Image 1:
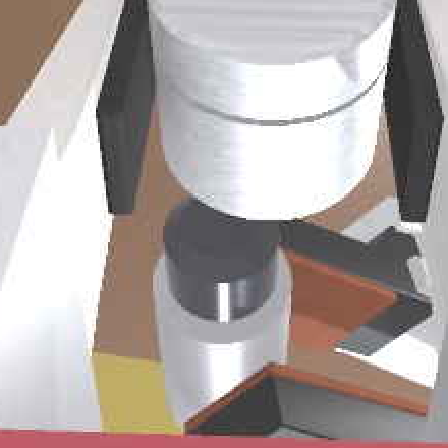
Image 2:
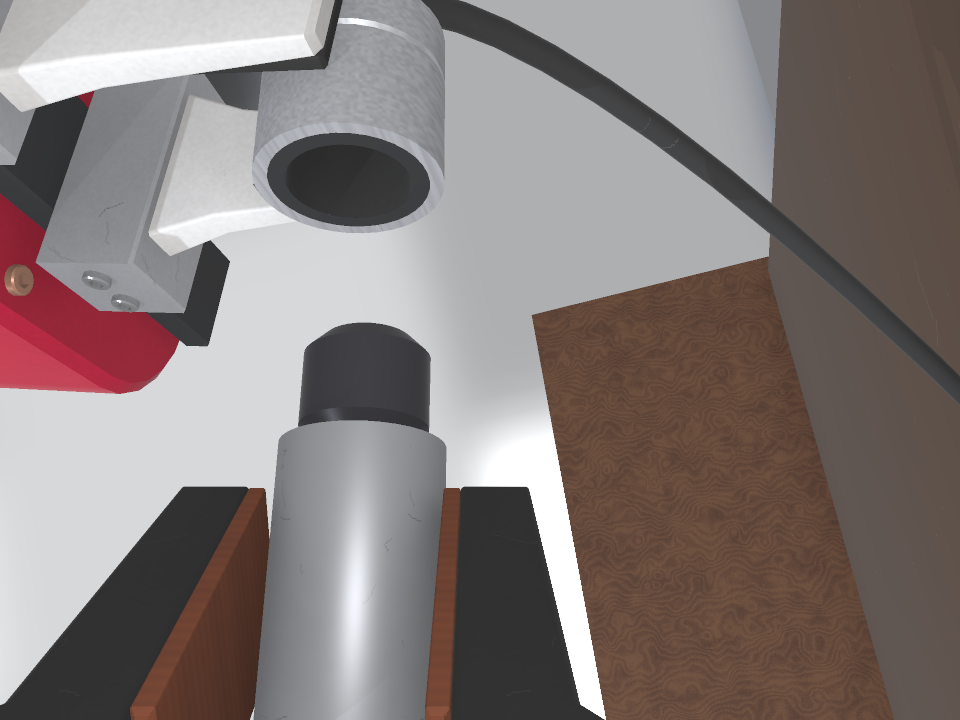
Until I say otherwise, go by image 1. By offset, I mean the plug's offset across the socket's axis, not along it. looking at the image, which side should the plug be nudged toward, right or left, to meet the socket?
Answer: right
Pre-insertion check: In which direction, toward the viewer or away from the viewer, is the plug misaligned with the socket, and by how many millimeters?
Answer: Away from the viewer, 2 mm
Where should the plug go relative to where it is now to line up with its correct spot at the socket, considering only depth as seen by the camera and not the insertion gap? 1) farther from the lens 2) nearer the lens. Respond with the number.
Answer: 2
